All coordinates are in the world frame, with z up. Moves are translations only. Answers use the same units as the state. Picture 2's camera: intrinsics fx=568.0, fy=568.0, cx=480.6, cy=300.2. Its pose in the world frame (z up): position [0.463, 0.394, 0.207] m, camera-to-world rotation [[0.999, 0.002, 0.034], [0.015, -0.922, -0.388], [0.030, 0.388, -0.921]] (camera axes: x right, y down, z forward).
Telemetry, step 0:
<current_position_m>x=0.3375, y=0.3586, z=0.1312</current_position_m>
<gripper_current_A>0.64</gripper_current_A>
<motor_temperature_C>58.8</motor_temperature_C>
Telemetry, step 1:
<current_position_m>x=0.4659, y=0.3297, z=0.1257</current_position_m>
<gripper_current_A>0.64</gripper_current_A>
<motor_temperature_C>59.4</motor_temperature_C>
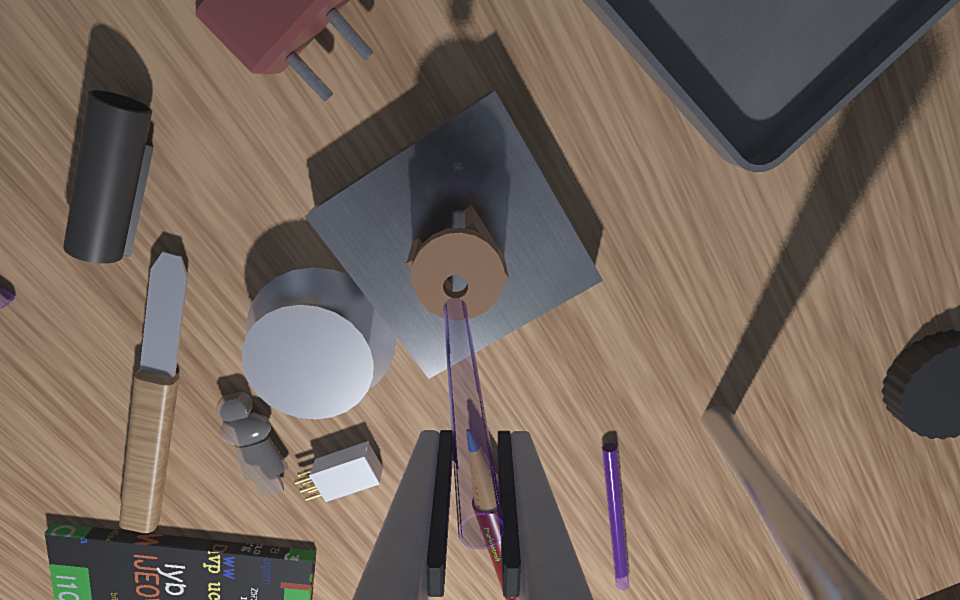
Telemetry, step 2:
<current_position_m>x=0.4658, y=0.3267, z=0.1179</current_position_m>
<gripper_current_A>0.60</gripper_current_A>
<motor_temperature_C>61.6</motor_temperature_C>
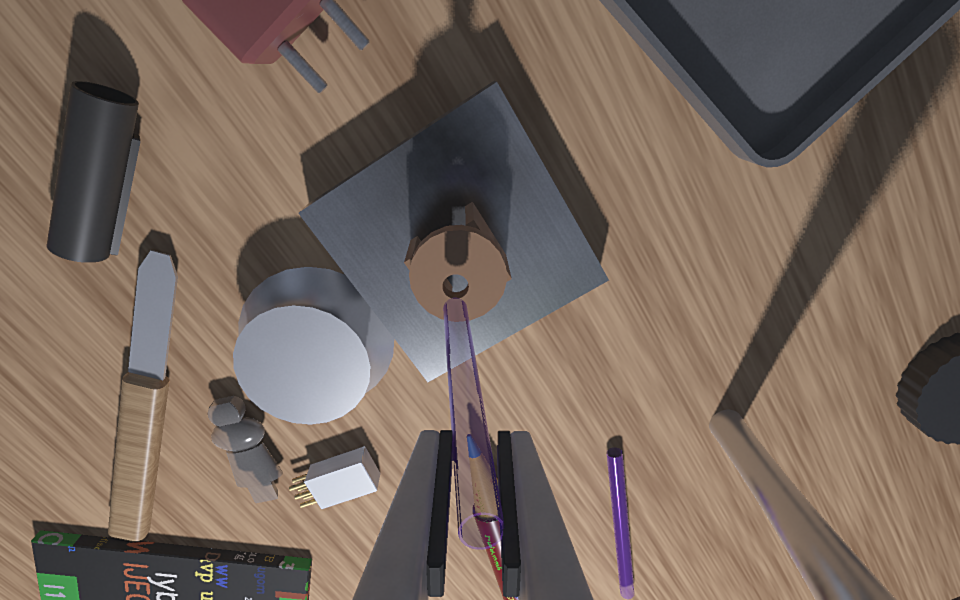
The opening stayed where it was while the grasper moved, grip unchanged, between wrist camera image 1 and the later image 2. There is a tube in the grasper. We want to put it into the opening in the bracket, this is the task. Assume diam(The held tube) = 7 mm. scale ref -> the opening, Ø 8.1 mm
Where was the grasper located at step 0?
x=0.3375, y=0.3586, z=0.1312
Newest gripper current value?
0.60 A
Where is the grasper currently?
x=0.4658, y=0.3267, z=0.1179
